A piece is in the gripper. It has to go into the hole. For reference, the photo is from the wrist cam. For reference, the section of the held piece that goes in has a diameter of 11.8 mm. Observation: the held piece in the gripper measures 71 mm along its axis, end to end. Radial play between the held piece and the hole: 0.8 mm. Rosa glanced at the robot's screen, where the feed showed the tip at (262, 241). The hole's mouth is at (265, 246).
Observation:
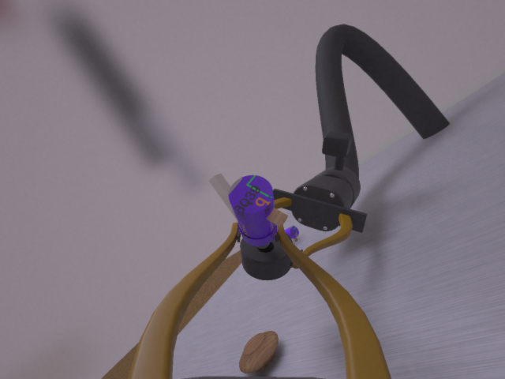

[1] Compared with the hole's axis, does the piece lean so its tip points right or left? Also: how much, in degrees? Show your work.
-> Tip at (262, 241)
50 mm back along its center line: (255, 211)
If it were straight, that would be at (259, 185)
The difference has a component of 5.0 px left
At about 1.57 px/mm, that's 5.0 / 1.57 = 3.2 mm
Its tail end leans asin(3.2 / 50) = 4° that way, so its tip points right
Answer: right, 4°

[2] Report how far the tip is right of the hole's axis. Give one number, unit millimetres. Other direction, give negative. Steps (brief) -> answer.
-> Tip at (262, 241), hole at (265, 246)
Gap along the axis ≈ 3.7 mm
Pushed straight in, it lands at (262, 245)
Its miss has a component of 2.9 px left
Scale that way ≈ 1.28 px/mm
Offset = 2.9 / 1.28 = 2.3 mm
Answer: -2.3

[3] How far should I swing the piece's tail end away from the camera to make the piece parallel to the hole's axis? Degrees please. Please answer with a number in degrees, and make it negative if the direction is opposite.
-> 26

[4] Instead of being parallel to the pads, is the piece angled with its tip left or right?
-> right

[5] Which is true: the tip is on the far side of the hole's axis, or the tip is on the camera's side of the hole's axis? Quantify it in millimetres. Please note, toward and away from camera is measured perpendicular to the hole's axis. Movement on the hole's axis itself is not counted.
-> far side, 1.4 mm

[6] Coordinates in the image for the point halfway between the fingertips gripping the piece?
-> (257, 224)

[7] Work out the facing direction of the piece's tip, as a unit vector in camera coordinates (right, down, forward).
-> [0.12, 0.55, 0.83]

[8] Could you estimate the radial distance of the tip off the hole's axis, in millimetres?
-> 2.7 mm
